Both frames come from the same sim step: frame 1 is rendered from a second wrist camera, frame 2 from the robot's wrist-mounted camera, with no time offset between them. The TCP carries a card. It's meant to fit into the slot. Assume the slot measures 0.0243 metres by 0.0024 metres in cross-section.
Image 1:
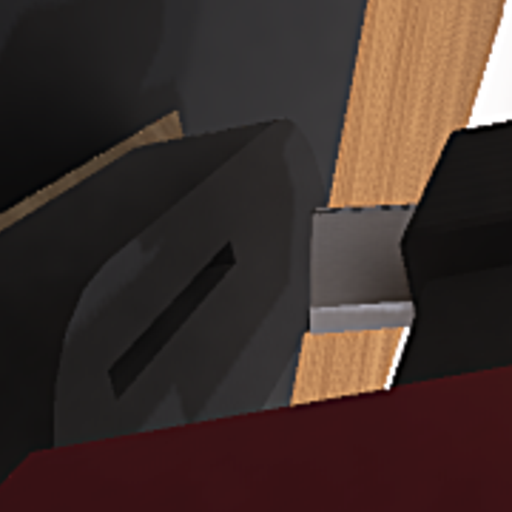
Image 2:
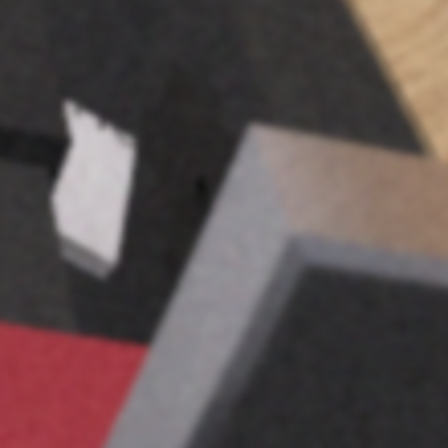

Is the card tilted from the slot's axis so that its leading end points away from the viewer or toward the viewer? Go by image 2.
toward
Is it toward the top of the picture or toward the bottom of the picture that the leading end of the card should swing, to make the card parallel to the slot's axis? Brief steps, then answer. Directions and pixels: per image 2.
Leading end at (122, 206)
10 mm back along its center line: (37, 158)
If it were straight, that would be at (27, 189)
The difference has a component of 32.7 px toward the top of the picture
At about 10.02 px/mm, that's 32.7 / 10.02 = 3.3 mm
Its tail end leans asin(3.3 / 10) = 19° that way, so its leading end points toward the bottom of the picture
=> up
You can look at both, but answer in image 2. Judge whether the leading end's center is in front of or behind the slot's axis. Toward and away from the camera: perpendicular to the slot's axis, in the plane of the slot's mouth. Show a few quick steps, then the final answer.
Image 2: leading end at (122, 206), slot at (219, 251)
Image 1: leading end at (310, 263), slot at (181, 308)
Let g be the gap along the axis, d the offset away from image 2's camera, and s the offset downward in image 2
s ≈ -2.8 mm
In image 2 it looks 10.5 mm out along the axis: 0.93 g + 0.36 d = 10.5
In image 1 it looks -1.8 mm across the axis (down is positive): -0.83 d - 0.56 s = -1.8
Solving: g = 9.7 mm, d = 4.1 mm
=> behind
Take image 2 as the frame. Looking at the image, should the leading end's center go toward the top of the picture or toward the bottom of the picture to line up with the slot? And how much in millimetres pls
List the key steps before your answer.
Leading end at (122, 206), slot at (219, 251)
Gap along the axis ≈ 9.7 mm
Pushed straight in, it lands at (210, 222)
Its miss has a component of 27.4 px toward the top of the picture
Scale that way ≈ 9.88 px/mm
Offset = 27.4 / 9.88 = 2.8 mm
=> down, 2.8 mm
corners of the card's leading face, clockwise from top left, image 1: (311, 208), (311, 228), (307, 334), (307, 308)
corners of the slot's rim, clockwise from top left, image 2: (201, 171), (248, 322), (238, 341), (193, 190)
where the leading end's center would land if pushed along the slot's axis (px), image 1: (204, 282)
